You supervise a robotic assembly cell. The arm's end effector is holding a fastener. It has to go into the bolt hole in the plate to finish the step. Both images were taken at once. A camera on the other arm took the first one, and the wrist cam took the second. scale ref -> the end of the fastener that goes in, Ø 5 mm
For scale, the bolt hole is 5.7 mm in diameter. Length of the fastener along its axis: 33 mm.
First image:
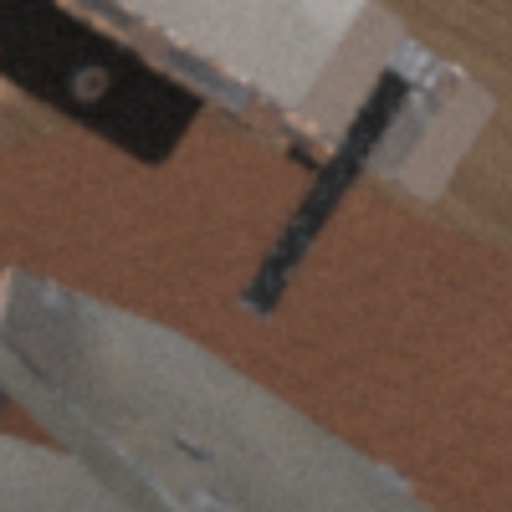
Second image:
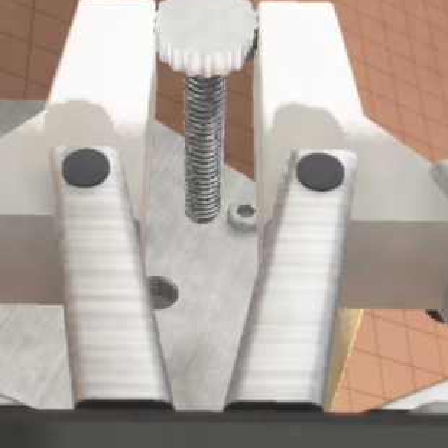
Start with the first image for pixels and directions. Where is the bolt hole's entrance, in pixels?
(194, 450)
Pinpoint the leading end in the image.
(251, 310)
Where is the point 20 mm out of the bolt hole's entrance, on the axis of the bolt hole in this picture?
(301, 303)
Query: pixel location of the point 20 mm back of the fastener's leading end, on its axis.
(351, 154)
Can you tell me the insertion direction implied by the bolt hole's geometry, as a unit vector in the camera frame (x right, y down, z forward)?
[-0.59, 0.80, 0.03]
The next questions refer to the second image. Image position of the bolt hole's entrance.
(156, 292)
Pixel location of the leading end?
(202, 211)
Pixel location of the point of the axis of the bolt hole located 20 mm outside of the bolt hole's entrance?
(161, 188)
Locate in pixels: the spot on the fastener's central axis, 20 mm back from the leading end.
(204, 104)
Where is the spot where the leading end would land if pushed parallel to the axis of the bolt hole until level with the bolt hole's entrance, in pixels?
(195, 297)
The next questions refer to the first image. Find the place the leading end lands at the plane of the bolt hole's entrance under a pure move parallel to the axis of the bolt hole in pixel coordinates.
(159, 435)
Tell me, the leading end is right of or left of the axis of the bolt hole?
Left
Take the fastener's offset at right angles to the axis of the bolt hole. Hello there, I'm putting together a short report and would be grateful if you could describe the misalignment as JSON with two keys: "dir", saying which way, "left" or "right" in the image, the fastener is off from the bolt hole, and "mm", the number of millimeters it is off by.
{"dir": "left", "mm": 3.9}
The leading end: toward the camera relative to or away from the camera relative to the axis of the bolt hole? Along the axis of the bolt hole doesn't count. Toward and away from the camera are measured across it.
Toward
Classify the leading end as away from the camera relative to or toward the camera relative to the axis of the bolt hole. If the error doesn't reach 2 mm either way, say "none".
Toward
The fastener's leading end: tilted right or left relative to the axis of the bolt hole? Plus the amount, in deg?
4° right
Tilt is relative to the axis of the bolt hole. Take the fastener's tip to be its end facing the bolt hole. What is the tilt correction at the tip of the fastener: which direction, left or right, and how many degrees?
Left, 4°
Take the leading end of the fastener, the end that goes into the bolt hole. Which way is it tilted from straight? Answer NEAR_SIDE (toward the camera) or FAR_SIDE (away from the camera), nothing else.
NEAR_SIDE
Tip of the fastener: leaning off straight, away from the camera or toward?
Toward
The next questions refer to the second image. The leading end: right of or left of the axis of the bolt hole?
Right
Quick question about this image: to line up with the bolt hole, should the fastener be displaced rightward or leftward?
It should be displaced leftward.
